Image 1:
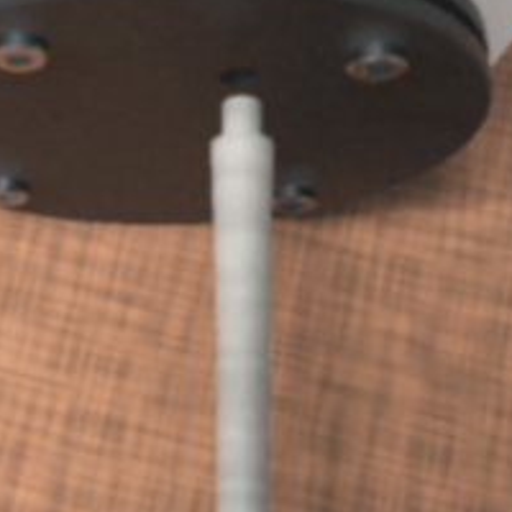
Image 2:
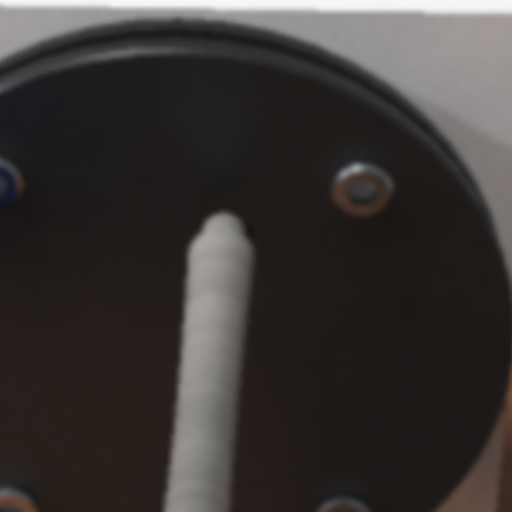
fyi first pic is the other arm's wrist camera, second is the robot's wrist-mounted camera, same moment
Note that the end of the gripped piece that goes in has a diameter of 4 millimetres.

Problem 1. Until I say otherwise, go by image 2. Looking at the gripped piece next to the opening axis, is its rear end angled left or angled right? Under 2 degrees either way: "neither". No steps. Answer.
left
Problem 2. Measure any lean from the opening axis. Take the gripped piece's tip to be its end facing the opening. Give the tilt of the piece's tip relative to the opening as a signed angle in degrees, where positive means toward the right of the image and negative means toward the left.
+3°
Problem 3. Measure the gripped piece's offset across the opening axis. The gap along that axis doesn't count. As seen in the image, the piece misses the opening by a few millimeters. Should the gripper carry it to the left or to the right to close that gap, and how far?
To the right, 0.7 mm
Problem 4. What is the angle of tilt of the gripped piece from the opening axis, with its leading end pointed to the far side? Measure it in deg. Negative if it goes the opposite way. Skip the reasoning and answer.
1
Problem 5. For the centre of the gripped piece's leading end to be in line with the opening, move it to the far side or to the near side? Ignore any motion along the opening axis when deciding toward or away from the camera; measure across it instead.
far side
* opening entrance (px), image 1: (240, 77)
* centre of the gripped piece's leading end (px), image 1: (242, 104)
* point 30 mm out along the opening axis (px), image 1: (253, 349)
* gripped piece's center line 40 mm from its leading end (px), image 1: (242, 490)
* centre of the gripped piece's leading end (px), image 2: (224, 231)
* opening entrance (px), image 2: (231, 236)
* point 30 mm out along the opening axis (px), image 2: (230, 430)
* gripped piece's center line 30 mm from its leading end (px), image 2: (205, 425)
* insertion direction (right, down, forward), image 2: [0.04, -0.41, 0.91]
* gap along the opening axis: 4.8 mm
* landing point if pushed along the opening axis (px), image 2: (224, 205)
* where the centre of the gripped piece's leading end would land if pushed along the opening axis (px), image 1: (240, 62)
